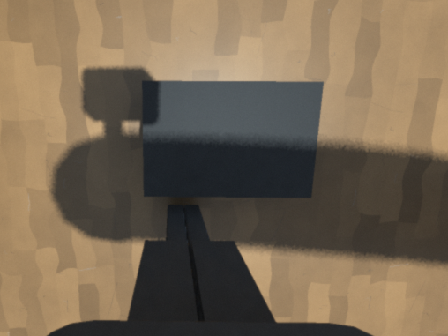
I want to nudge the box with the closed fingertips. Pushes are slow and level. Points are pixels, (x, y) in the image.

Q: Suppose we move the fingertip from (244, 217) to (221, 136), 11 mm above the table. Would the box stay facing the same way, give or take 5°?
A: Yes
